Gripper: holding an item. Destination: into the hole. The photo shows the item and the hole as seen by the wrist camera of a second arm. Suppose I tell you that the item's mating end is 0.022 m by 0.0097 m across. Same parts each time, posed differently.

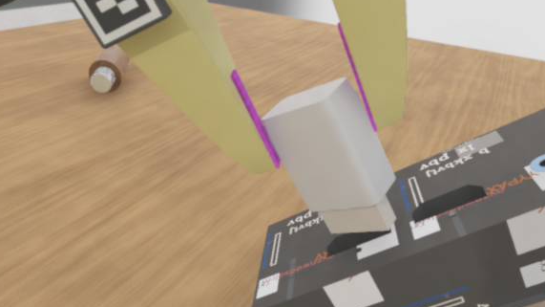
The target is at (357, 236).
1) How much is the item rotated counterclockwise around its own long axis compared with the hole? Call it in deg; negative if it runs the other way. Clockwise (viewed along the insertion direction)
-31
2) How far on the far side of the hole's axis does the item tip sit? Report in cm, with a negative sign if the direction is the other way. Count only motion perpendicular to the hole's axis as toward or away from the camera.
-0.4
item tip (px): (365, 223)

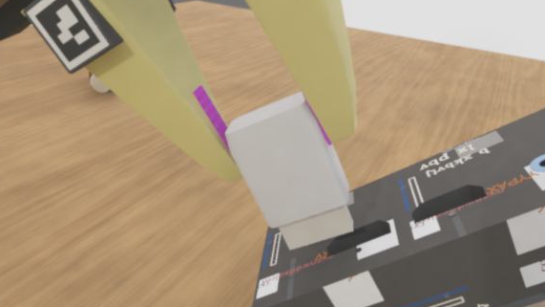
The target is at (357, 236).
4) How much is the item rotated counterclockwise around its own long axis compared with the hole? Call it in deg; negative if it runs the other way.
-2
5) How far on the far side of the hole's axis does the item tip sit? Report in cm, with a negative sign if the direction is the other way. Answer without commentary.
+0.3
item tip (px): (321, 233)

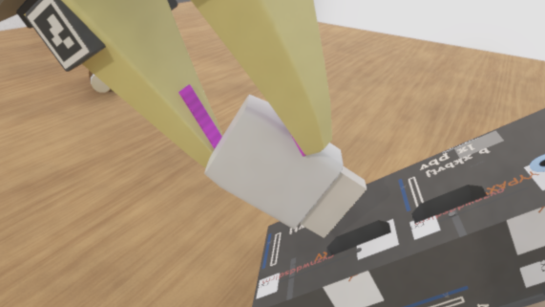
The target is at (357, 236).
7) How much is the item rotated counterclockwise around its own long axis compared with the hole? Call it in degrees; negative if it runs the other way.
+2
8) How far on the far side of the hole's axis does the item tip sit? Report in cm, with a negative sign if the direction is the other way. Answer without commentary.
+0.3
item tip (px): (344, 206)

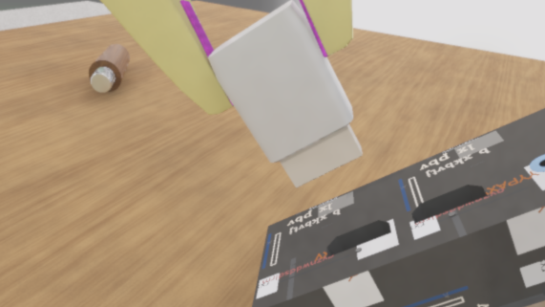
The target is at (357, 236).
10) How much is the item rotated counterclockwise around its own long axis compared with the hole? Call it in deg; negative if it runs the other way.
0
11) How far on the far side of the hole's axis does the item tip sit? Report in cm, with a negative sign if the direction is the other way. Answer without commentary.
0.0
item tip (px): (328, 165)

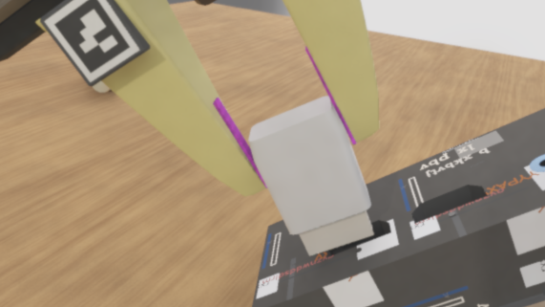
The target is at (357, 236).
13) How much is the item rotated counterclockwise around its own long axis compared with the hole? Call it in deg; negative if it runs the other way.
+3
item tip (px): (340, 237)

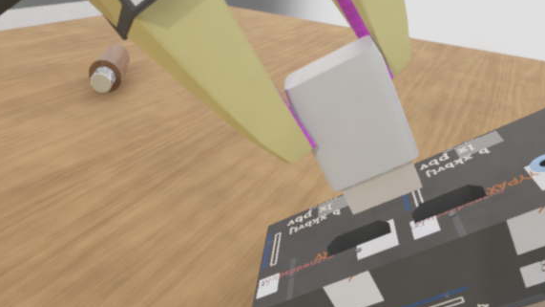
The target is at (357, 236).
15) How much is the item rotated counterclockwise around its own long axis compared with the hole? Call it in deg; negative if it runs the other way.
0
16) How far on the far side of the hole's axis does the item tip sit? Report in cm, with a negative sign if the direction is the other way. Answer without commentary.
-0.3
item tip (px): (385, 193)

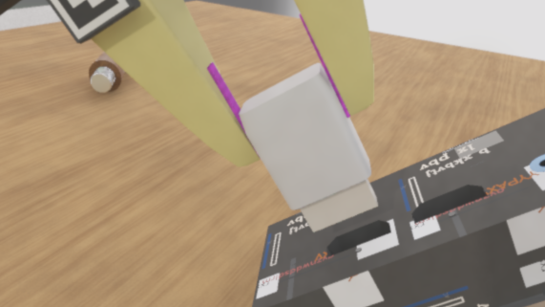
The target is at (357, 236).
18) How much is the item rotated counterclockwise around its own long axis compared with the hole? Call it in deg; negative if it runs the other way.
0
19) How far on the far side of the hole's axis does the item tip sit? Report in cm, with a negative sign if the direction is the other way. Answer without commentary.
0.0
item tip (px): (344, 212)

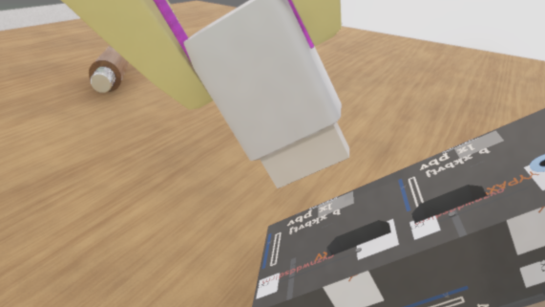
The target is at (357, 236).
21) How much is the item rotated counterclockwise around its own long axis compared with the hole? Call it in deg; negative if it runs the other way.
-2
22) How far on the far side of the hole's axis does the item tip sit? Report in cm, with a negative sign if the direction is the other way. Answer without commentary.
-1.0
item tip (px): (313, 166)
